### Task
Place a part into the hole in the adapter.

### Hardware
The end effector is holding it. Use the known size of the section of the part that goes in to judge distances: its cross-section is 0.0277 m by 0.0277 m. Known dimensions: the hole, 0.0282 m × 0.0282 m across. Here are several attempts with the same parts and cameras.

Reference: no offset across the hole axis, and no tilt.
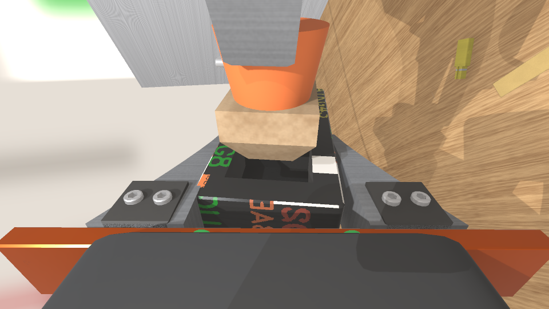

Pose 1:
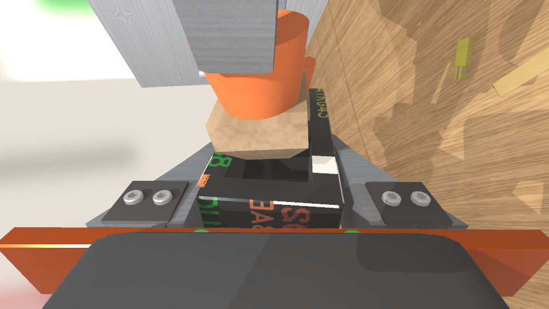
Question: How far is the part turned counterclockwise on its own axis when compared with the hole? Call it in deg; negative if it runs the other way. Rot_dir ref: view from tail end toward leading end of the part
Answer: 1
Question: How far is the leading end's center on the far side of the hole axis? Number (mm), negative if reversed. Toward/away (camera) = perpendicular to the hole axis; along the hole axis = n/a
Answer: 2
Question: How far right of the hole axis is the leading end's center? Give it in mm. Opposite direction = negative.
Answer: -1
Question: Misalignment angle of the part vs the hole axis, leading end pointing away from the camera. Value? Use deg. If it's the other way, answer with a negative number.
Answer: 9
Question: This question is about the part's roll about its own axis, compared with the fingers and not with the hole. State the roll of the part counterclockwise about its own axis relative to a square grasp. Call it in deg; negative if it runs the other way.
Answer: 0
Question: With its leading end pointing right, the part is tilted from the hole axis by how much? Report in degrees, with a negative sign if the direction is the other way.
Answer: 7
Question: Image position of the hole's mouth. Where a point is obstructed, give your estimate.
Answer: (272, 154)
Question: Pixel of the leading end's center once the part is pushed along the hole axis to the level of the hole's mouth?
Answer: (270, 151)

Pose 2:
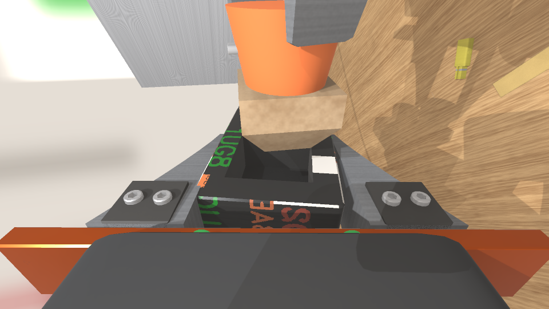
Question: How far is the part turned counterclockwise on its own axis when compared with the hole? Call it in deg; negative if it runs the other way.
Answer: 13
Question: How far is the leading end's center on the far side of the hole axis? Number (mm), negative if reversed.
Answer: -1
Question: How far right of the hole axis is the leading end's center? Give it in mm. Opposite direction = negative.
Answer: 4
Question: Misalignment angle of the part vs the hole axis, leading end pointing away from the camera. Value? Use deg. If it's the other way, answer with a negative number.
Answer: 0
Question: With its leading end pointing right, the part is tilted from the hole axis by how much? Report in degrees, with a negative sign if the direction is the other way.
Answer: 0
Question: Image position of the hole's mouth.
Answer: (272, 154)
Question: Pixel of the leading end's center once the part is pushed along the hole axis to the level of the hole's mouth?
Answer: (283, 155)

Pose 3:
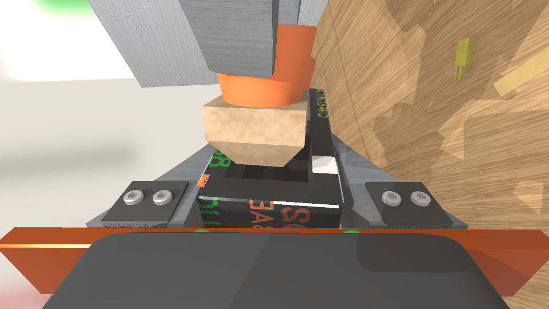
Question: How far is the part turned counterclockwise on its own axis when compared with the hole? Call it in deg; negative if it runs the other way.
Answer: -3
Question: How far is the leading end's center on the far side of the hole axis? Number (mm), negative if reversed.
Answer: -4
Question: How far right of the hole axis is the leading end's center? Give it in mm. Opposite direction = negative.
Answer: -3
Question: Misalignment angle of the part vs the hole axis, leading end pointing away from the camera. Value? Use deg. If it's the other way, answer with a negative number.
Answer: -10
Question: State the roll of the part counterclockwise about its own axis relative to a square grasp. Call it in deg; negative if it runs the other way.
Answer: 5
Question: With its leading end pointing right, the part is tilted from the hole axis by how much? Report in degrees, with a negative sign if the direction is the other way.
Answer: -1
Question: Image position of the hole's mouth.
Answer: (272, 154)
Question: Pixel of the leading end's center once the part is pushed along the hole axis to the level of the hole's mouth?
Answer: (264, 160)

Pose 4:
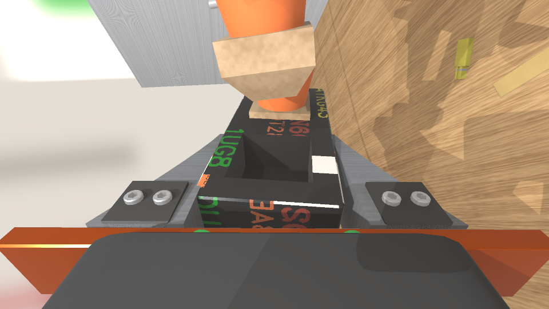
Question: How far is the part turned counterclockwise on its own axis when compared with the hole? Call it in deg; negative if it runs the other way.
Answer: 1
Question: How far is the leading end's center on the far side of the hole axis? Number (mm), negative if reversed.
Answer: 12
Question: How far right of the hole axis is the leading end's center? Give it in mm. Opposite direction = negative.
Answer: 1
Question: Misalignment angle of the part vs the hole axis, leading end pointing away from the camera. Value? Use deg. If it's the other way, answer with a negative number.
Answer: -4
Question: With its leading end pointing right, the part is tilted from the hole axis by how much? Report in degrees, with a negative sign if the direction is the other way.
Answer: 8
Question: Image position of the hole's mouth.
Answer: (272, 154)
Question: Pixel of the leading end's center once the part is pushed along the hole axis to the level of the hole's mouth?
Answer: (276, 137)

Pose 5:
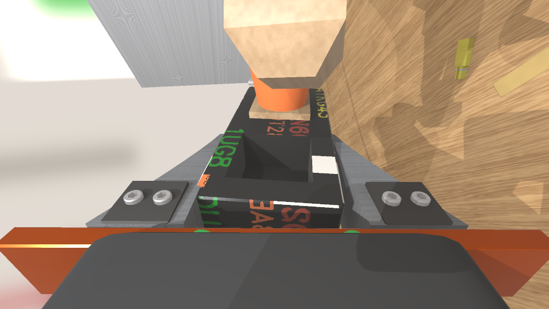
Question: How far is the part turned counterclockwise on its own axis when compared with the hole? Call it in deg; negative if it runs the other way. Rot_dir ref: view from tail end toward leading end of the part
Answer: -9
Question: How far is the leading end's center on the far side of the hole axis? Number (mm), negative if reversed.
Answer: -5
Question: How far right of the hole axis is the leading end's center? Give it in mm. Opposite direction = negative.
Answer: 6
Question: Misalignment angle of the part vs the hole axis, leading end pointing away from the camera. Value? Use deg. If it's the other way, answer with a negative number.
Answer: -30
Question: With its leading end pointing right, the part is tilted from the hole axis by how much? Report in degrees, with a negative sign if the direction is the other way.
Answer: -1
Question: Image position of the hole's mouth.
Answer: (272, 154)
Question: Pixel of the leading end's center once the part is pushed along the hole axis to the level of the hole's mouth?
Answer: (288, 162)

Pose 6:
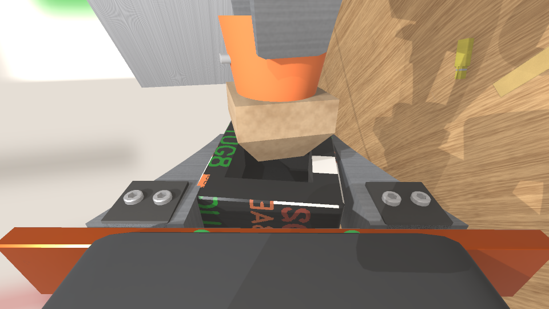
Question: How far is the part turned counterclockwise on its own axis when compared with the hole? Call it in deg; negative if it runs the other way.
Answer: 20
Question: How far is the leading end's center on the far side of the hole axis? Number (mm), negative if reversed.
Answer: -3
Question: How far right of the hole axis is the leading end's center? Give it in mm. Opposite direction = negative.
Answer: 1
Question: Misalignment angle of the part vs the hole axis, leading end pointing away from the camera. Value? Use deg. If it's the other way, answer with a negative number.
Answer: -6
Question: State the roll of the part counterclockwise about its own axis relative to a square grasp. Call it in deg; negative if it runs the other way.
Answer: 0
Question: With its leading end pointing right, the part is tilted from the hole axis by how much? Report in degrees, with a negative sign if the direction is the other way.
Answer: -1
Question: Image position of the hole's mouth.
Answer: (272, 154)
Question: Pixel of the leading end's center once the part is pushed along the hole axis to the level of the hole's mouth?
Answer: (275, 159)
